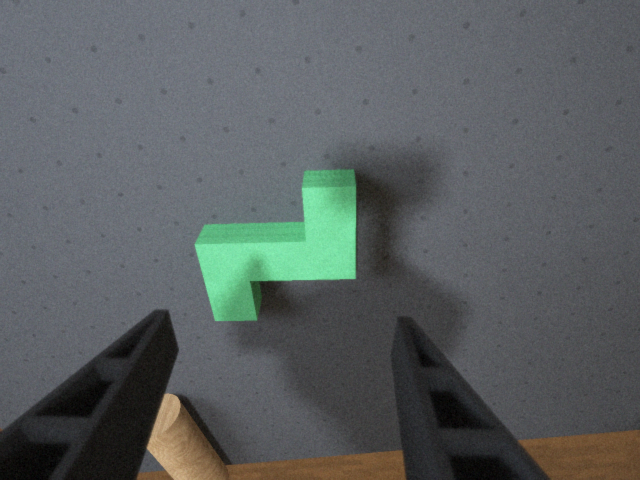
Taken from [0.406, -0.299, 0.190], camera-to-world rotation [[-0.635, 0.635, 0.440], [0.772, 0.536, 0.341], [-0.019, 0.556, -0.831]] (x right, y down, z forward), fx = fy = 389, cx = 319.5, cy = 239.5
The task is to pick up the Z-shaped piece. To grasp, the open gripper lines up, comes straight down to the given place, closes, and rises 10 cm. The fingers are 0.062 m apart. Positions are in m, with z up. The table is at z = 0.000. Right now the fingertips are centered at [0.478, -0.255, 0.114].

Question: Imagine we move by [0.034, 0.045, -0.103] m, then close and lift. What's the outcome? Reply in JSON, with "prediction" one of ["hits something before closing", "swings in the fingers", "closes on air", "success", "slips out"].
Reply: {"prediction": "hits something before closing"}
